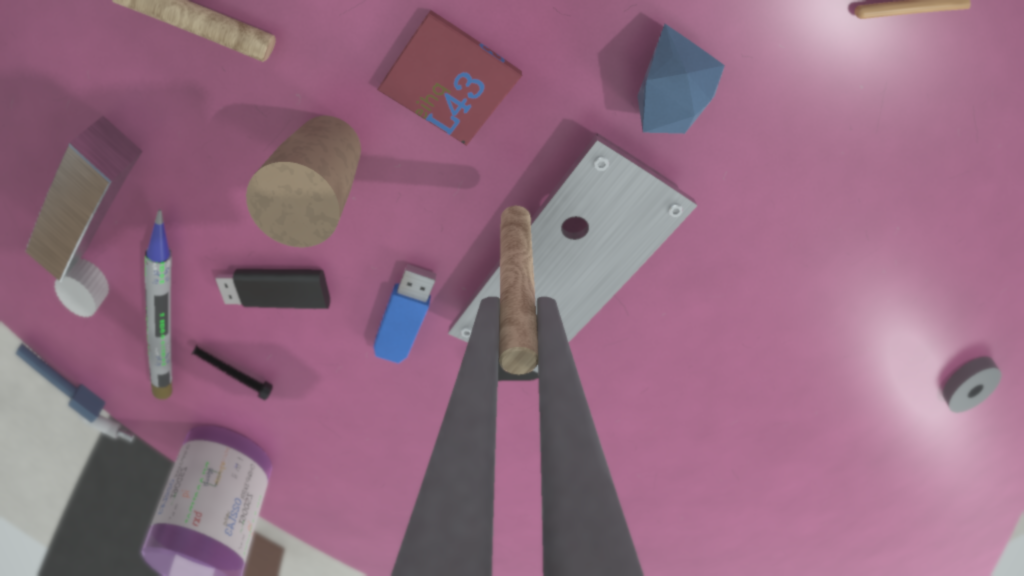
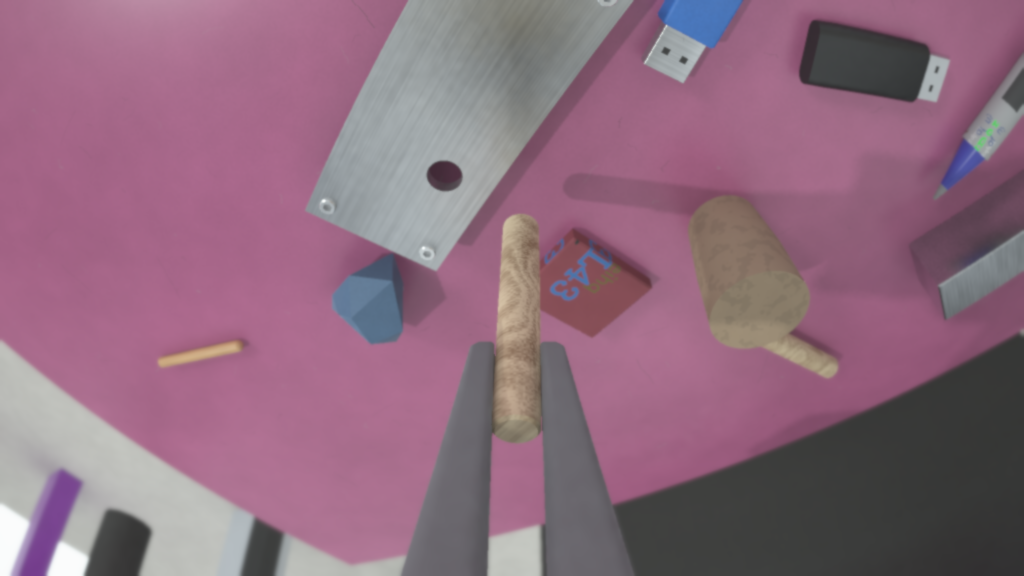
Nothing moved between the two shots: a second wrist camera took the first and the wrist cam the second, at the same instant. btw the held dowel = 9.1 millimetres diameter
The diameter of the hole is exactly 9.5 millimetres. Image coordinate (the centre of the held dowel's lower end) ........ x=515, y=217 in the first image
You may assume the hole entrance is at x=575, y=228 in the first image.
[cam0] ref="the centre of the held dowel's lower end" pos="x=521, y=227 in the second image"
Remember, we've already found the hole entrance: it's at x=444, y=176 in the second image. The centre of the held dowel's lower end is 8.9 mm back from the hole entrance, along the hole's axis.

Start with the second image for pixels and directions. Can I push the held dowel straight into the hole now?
No. Shift the held dowel 20.8 mm left and 7.7 mm towards the camera. Then guide it straight in.
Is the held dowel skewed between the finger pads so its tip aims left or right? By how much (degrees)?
right, 1.1 degrees
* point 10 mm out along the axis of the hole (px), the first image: x=577, y=245
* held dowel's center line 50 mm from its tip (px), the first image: x=518, y=328
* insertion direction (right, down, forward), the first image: [0.00, -0.63, 0.78]
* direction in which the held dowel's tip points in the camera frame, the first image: [-0.02, -0.63, 0.78]
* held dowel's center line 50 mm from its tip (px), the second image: x=517, y=382
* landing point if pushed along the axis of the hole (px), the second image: x=520, y=207
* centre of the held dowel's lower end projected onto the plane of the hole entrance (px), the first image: x=515, y=202
